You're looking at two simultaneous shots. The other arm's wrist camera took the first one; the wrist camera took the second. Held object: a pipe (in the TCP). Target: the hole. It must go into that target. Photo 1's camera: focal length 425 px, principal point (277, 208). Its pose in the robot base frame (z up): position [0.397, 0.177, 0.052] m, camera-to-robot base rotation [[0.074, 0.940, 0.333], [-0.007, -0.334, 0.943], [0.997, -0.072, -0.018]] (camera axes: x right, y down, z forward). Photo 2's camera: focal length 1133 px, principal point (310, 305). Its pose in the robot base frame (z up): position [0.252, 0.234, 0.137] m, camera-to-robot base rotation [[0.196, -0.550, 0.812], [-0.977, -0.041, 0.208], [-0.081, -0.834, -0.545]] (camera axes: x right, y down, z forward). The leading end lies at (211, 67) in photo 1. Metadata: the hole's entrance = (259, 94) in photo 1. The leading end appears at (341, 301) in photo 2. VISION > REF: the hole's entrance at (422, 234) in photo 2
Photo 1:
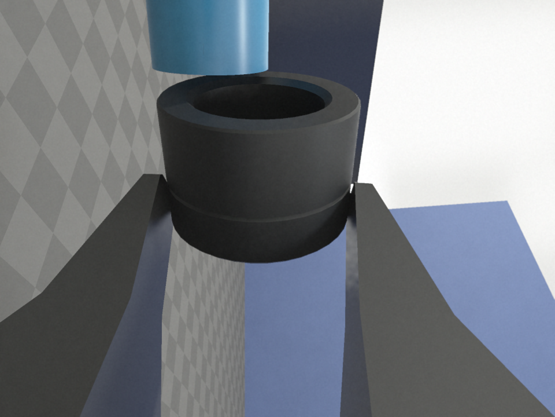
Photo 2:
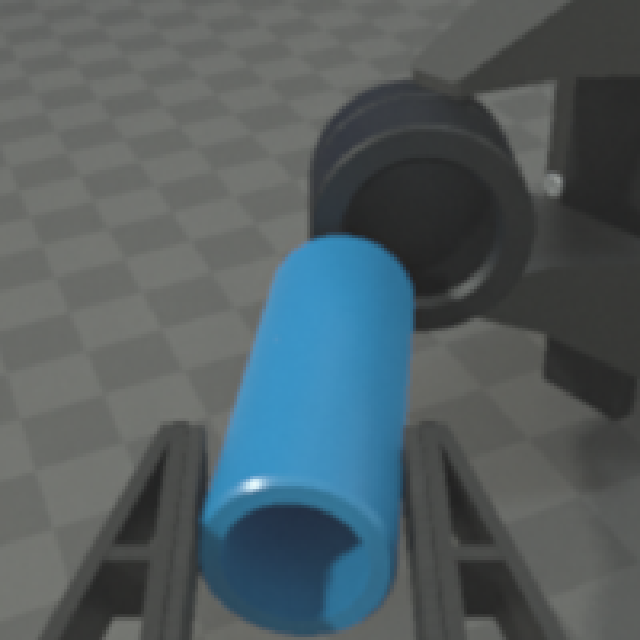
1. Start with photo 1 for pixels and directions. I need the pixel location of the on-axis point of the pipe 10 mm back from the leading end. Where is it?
(208, 11)

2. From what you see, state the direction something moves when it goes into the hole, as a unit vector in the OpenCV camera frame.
[-0.02, 0.86, 0.52]

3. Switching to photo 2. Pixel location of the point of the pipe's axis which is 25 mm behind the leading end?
(326, 386)

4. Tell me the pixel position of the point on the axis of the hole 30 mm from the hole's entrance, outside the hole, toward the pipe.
(442, 330)

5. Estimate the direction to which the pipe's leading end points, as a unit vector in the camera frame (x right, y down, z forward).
[0.11, -0.47, 0.88]

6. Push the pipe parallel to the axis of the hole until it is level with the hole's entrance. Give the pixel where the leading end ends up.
(341, 297)

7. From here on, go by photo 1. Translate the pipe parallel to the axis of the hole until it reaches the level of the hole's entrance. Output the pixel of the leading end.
(211, 75)

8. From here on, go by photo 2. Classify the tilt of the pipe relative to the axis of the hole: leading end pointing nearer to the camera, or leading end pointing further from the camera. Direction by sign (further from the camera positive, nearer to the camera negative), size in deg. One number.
1

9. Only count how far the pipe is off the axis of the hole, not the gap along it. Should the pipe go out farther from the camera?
No

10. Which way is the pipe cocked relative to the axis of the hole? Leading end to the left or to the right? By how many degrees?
6 degrees right

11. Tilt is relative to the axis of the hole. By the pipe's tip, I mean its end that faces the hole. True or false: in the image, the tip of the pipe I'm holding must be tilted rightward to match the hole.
False
